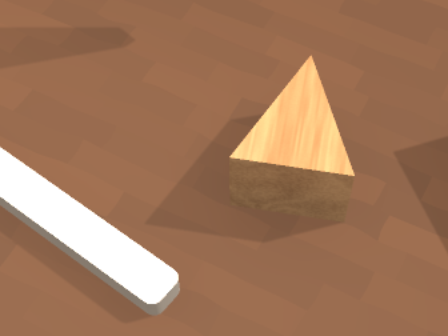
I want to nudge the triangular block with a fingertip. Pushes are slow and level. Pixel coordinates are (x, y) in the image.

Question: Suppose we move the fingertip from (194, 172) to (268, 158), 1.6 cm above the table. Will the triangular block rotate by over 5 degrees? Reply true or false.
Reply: true
